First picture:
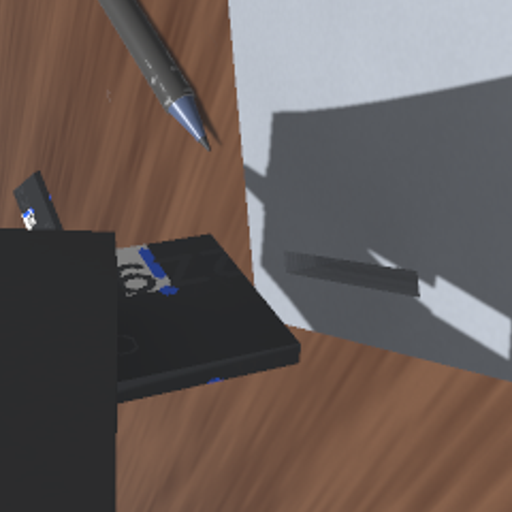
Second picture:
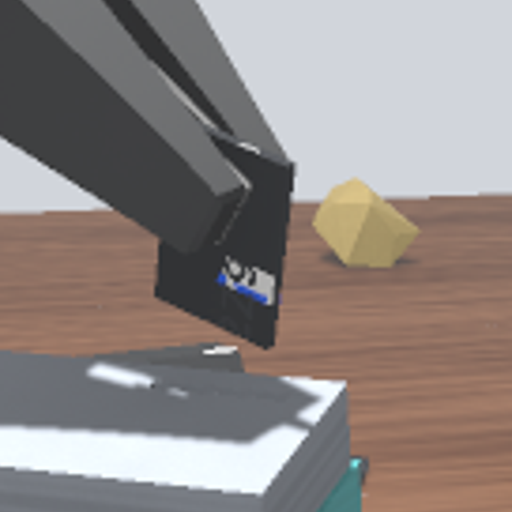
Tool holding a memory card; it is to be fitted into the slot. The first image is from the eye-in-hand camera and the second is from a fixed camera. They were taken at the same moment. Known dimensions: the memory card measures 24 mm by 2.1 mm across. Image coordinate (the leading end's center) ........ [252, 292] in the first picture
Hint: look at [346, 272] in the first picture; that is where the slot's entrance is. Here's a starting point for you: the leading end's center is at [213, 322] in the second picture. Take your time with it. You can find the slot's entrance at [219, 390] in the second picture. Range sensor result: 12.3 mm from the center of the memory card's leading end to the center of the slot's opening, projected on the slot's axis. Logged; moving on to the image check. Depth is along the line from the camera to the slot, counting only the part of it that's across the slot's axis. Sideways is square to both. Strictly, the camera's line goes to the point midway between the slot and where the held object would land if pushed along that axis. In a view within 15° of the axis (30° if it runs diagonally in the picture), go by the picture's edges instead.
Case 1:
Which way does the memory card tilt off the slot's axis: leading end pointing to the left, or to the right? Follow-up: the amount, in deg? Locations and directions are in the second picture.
Left, 9.4°
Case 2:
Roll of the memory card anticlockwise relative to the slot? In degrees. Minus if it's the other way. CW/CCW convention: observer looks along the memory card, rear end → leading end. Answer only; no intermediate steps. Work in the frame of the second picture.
-19.2
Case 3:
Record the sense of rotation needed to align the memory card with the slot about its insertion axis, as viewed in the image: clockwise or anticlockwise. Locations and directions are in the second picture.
anticlockwise
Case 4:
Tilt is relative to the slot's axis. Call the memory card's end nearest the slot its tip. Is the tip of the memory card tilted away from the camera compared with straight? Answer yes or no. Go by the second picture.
yes
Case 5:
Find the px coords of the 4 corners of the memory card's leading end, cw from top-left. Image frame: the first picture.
[212, 233], [301, 342], [300, 363], [211, 250]
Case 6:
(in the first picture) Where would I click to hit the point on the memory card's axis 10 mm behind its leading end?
[161, 309]
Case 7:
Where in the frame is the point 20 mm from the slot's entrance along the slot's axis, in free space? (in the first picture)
[188, 308]
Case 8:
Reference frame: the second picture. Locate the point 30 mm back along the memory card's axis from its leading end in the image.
[231, 150]
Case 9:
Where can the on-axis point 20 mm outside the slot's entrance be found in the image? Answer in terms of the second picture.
[210, 277]
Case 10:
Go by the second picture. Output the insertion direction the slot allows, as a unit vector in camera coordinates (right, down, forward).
[0.07, 0.84, 0.54]
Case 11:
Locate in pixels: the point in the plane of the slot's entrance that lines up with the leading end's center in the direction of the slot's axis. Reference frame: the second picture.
[219, 391]
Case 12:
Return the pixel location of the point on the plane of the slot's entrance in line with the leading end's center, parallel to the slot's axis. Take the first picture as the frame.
[345, 270]
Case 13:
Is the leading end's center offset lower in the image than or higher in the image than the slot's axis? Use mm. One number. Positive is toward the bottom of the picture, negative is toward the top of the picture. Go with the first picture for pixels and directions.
-0.1
